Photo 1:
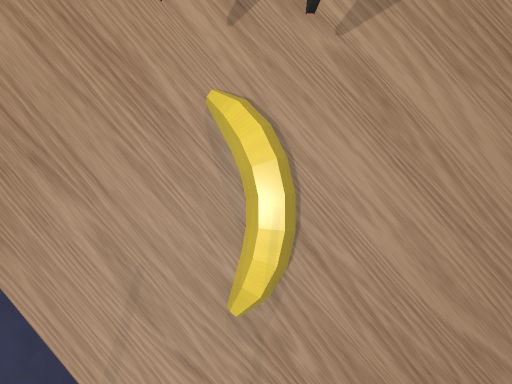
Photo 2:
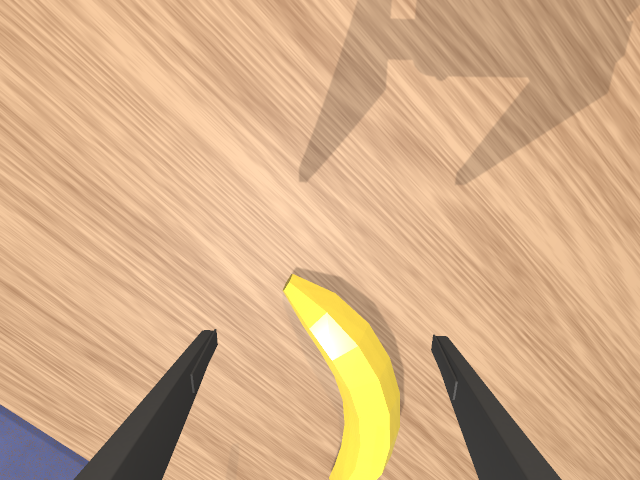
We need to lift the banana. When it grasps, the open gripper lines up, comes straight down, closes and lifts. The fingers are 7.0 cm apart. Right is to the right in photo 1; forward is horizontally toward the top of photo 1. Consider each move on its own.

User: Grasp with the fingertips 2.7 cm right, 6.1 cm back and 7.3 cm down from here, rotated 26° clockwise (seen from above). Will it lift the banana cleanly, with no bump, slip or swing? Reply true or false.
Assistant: false

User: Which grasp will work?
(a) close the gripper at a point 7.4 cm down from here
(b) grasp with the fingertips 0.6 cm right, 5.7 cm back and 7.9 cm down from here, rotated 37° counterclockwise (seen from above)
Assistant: (b)

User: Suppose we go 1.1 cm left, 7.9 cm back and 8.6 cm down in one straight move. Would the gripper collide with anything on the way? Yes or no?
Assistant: Yes
